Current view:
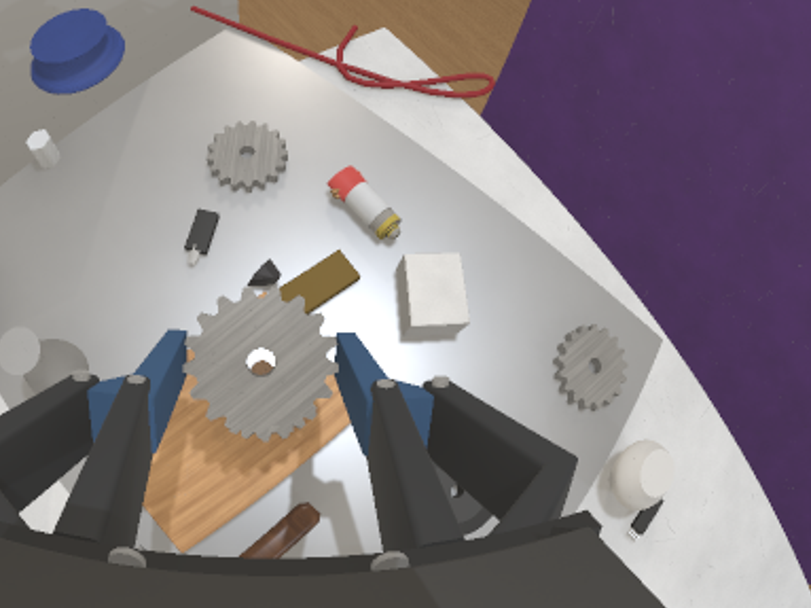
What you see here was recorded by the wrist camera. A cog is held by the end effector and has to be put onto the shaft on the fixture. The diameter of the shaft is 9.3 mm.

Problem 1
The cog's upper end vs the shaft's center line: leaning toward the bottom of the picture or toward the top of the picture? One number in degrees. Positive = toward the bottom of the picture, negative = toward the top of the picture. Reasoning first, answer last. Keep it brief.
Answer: Lower end at (260, 360)
10 mm back along its center line: (261, 363)
If it were straight, that would be at (259, 355)
The difference has a component of 8.5 px toward the bottom of the picture
At about 2.89 px/mm, that's 8.5 / 2.89 = 2.9 mm
Its upper end leans asin(2.9 / 10) = 17° that way, so its lower end points toward the top of the picture
Final answer: 17
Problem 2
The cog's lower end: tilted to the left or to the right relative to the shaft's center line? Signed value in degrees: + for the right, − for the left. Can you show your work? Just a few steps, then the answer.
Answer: Lower end at (260, 360)
10 mm back along its center line: (261, 363)
If it were straight, that would be at (259, 355)
The difference has a component of 1.4 px to the right
At about 3.02 px/mm, that's 1.4 / 3.02 = 0.5 mm
Its upper end leans asin(0.5 / 10) = 3° that way, so its lower end points to the left
Final answer: -3
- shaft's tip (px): (262, 371)
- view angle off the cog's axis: 6°
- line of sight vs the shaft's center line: 11°
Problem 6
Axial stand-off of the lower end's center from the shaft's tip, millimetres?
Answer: Unclear when looking along the axis: roughly 13 to 33 mm. A side view would settle it.
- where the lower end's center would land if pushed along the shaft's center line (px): (262, 371)
